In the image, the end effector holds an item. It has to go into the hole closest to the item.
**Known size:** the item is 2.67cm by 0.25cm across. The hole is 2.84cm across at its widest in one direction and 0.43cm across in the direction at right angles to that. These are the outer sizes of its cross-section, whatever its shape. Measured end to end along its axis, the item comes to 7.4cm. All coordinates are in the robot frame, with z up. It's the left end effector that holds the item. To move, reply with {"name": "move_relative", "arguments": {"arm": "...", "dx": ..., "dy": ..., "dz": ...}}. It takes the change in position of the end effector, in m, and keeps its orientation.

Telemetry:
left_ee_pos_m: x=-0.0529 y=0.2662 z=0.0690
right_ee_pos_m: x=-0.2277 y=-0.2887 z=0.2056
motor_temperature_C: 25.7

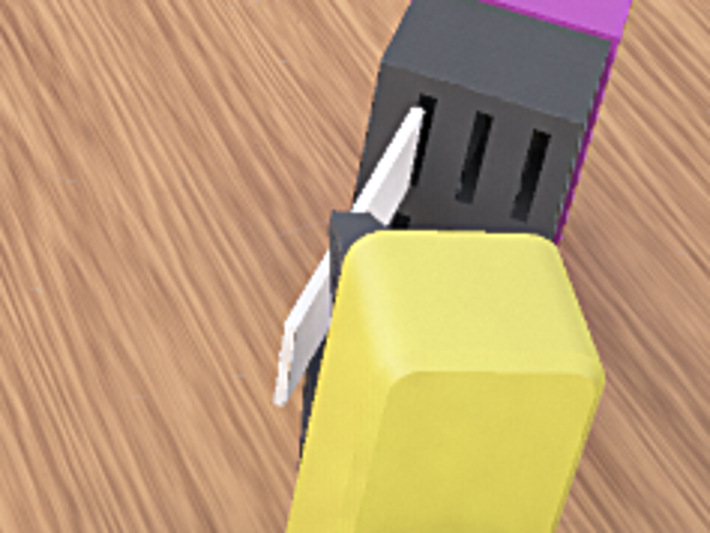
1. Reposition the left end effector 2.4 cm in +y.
{"name": "move_relative", "arguments": {"arm": "left", "dx": 0.0000, "dy": 0.0240, "dz": 0.0000}}
